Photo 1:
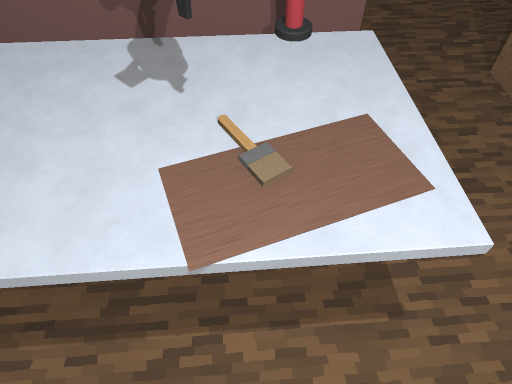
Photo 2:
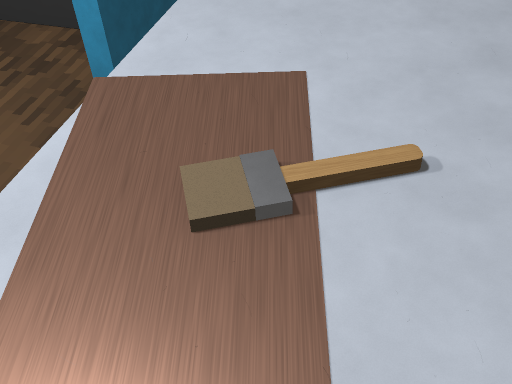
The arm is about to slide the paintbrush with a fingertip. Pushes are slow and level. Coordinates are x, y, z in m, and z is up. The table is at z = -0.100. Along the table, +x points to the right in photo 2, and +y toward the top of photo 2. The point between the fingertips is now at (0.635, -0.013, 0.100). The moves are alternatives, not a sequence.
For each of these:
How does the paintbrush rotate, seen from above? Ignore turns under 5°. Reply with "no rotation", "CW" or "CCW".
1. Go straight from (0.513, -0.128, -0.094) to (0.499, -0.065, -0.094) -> CW
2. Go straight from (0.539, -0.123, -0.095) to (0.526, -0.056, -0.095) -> CCW
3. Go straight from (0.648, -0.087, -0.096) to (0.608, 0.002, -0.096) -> CCW
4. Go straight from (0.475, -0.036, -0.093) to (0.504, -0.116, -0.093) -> CCW
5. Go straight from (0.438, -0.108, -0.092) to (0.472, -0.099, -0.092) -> no rotation
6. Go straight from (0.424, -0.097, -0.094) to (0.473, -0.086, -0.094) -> no rotation
